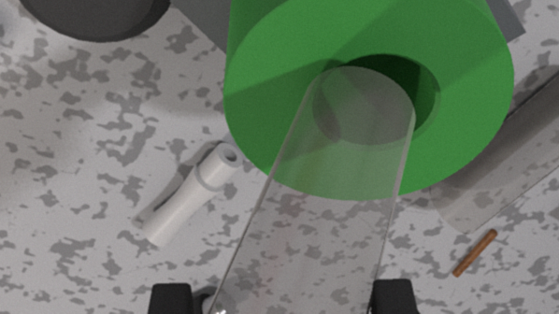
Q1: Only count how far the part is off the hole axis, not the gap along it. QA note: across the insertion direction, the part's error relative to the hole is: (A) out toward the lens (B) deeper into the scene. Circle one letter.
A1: A
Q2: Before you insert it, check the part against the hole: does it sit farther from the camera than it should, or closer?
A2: Closer
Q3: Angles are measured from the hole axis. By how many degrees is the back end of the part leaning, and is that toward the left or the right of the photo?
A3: 19°, toward the left.
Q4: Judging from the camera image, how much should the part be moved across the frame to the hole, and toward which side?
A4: 4.4 mm toward the right
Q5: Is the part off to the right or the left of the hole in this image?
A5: The left
